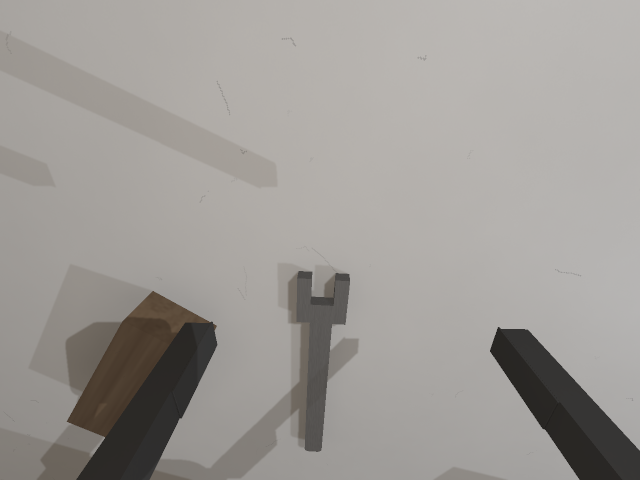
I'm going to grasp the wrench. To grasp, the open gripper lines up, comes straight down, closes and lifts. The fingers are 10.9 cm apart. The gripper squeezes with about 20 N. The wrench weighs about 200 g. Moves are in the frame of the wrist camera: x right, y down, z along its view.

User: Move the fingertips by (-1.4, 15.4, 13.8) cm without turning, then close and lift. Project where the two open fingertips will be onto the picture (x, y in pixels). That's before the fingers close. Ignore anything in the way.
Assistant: (258, 453) and (380, 457)

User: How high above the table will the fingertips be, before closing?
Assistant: 0.6 cm

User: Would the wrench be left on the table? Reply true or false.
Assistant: true
